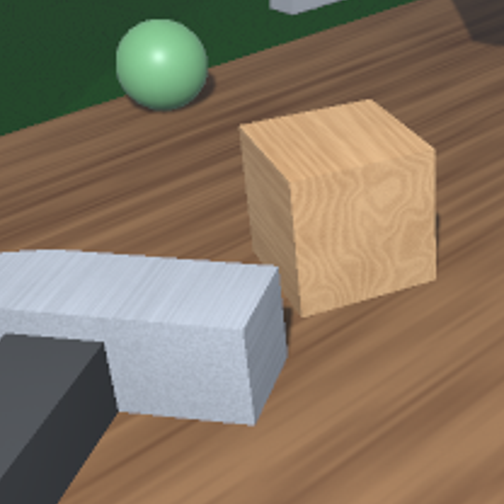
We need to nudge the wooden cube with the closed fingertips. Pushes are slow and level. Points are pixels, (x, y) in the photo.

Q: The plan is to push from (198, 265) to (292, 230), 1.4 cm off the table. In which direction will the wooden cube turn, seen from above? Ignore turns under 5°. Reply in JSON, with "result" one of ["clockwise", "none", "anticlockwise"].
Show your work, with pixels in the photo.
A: In the photo, it goes mostly right.
The center of mass is at (338, 203). Projected to the push's height, it's at (339, 227).
The push's line passes above the center of mass.
Pushing right, above the center of mass, turns it clockwise.
Answer: {"result": "clockwise"}
